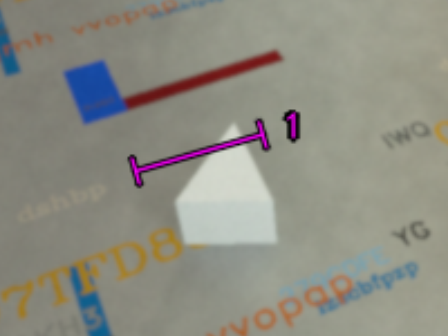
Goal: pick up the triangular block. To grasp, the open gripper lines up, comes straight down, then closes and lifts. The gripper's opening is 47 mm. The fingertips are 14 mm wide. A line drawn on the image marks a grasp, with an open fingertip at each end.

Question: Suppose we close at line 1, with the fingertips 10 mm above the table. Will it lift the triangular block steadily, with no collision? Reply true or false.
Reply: true
